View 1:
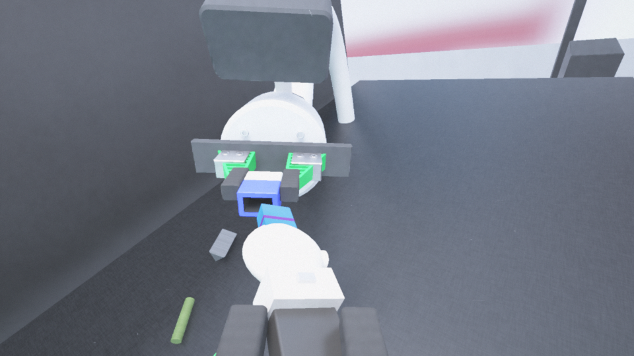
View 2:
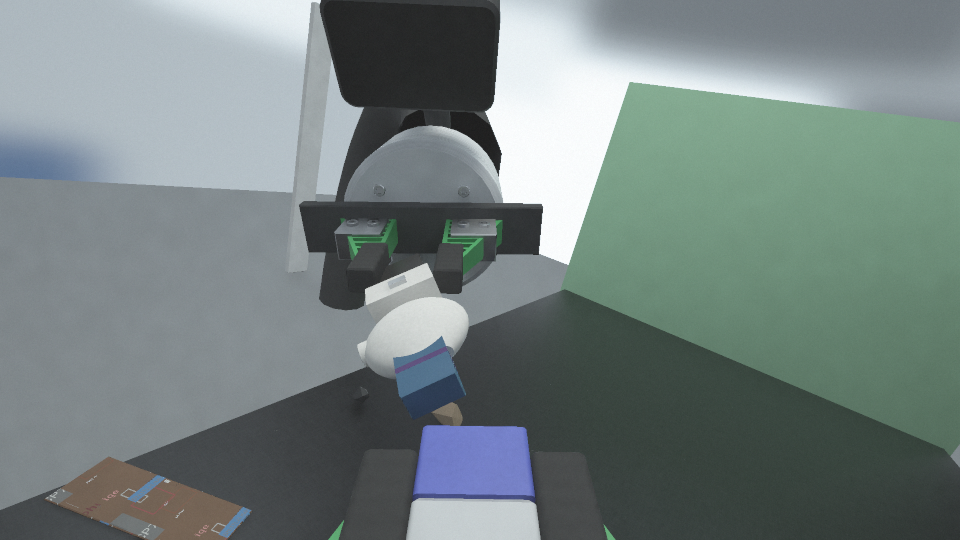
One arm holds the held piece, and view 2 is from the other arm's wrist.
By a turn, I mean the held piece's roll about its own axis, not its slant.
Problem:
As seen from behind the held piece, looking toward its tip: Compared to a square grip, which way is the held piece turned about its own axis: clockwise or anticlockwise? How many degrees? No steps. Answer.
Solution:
19 deg clockwise
